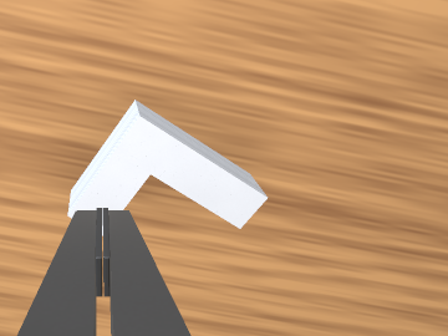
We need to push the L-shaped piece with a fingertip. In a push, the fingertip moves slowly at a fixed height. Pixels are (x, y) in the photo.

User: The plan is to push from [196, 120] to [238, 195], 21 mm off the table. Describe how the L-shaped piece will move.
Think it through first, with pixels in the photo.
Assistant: In the photo, it goes mostly down.
The center of mass is at [159, 170]. Projected to the push's height, it's at [161, 177].
The push's line passes right of the center of mass.
Pushing down, right of the center of mass, turns it clockwise.
Answer: It slides, and turns clockwise by about 15° (seen from above).
